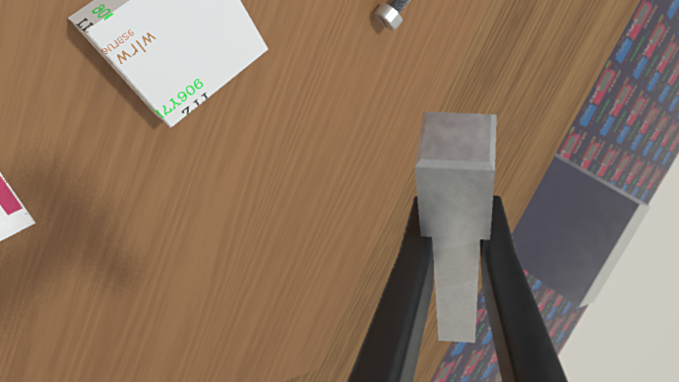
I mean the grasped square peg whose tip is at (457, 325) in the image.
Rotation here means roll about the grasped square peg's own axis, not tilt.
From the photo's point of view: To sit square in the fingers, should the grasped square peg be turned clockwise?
No
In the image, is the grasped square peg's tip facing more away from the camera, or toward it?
Away
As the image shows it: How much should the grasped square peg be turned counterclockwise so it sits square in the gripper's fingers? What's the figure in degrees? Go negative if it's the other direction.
4
